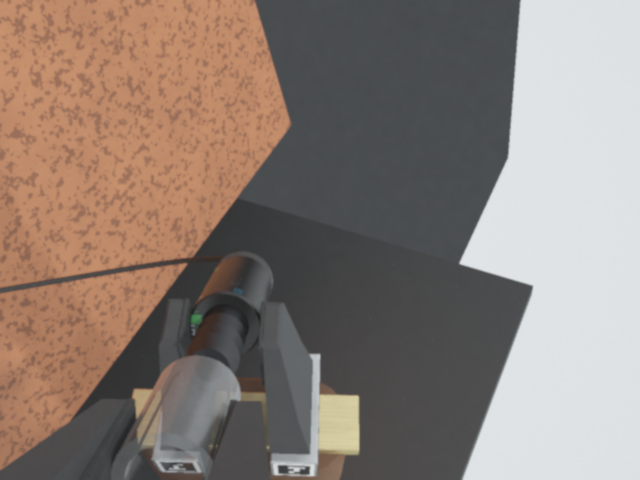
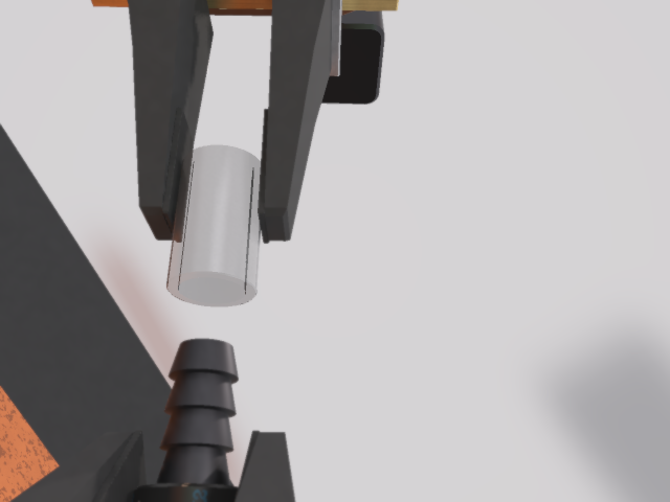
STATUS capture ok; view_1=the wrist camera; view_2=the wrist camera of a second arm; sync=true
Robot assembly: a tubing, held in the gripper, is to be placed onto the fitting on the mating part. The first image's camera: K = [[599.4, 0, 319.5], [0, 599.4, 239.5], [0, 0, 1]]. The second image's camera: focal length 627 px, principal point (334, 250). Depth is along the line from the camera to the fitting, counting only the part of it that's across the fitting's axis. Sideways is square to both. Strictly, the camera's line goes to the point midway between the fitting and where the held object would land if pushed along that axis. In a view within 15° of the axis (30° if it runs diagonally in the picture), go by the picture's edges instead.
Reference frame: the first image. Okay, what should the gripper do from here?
It's lined up and straight, so slide it straight on.
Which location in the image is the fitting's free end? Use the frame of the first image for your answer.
(208, 369)
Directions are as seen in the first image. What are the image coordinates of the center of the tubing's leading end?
(198, 393)
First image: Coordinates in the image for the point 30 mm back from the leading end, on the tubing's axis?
(167, 473)
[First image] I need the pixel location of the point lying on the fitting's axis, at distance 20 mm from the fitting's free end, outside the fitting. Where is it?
(192, 409)
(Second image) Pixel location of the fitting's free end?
(206, 346)
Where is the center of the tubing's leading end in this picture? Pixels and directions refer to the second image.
(212, 291)
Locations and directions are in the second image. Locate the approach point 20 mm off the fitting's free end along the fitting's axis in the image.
(214, 261)
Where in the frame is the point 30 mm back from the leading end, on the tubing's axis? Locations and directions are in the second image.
(222, 176)
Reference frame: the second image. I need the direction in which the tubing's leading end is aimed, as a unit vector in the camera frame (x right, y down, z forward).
[0.00, 0.89, -0.45]
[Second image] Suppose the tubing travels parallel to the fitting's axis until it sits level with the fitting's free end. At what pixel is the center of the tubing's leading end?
(206, 346)
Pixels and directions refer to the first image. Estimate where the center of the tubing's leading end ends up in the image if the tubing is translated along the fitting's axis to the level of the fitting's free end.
(208, 369)
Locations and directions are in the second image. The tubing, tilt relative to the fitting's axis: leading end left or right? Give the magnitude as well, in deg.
0 degrees
